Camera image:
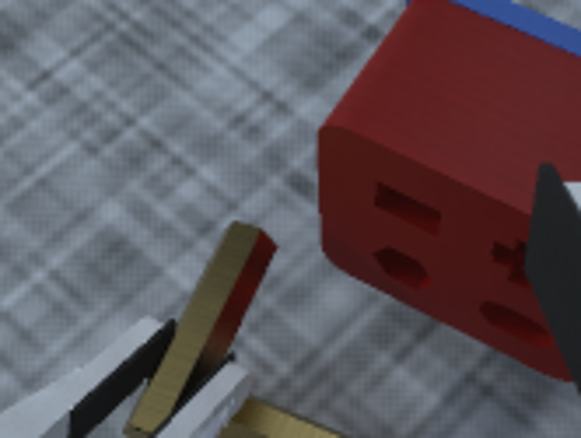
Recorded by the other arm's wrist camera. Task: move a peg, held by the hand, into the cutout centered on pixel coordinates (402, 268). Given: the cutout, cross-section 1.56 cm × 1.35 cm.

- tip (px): (251, 236)
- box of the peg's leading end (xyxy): [228, 221, 276, 252]
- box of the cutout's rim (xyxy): [374, 246, 431, 289]
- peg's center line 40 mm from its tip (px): (176, 389)
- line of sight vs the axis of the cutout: 64°
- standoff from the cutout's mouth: 10.7 mm
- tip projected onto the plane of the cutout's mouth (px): (276, 202)
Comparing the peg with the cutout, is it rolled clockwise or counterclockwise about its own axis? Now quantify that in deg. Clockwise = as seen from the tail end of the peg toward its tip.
Can't tell exactly from this view: probably between 0° and 28° counterclockwise. A closer look or another angle would help.
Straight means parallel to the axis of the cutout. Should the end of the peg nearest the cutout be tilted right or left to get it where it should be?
right
